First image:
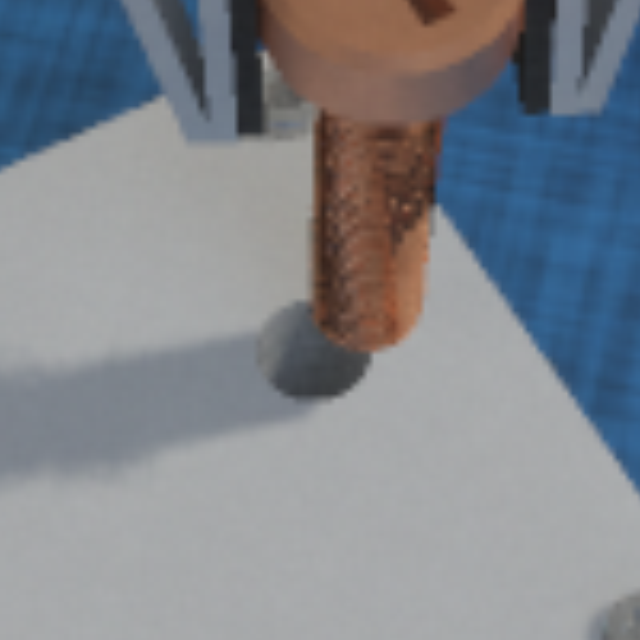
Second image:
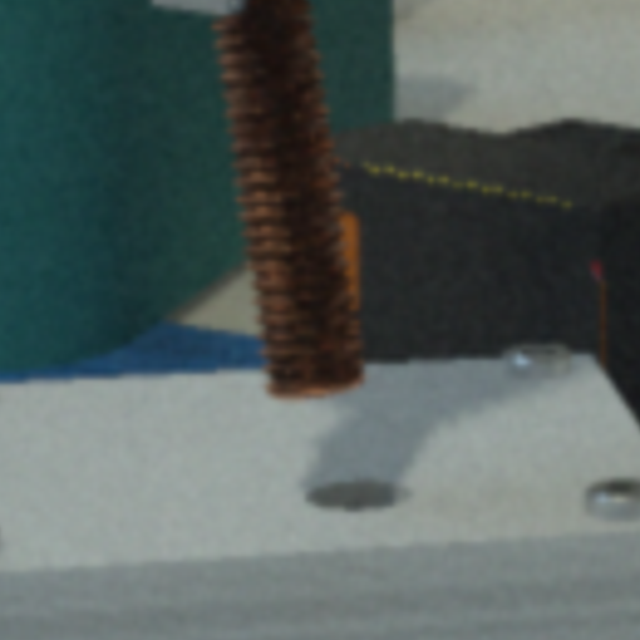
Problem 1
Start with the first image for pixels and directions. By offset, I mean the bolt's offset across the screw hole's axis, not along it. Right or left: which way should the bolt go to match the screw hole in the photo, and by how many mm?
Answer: Left, 3.7 mm
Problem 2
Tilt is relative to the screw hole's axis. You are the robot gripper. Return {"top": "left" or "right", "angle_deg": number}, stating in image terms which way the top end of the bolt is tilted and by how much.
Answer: {"top": "right", "angle_deg": 2}
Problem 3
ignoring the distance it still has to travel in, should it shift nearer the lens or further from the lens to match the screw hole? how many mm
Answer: further from the lens, 1.8 mm
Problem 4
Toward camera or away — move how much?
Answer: 1.8 mm away from the camera.
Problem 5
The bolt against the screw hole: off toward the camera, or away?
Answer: toward the camera
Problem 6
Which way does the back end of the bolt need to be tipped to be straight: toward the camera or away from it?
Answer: The back end needs to be tipped away from the camera.
